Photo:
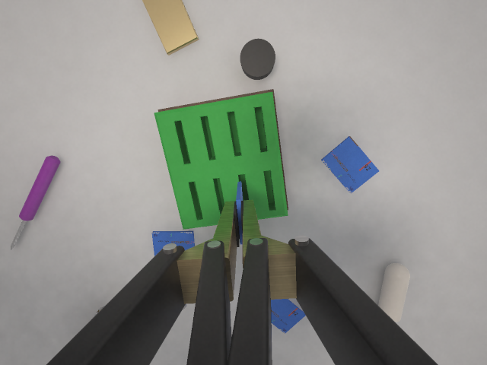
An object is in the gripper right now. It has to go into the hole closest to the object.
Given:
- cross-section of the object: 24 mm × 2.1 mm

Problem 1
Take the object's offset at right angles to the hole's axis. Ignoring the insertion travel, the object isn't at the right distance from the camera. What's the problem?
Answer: It's too far from the camera.
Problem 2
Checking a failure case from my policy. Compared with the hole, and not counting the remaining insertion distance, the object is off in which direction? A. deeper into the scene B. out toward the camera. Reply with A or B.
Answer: A
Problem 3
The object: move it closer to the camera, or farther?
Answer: Closer
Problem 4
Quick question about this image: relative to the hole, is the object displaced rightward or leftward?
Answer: It's displaced leftward.
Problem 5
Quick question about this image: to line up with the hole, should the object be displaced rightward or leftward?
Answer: It should be displaced rightward.
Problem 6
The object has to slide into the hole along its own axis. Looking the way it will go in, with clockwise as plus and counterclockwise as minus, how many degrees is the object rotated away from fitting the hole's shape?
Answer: +5°
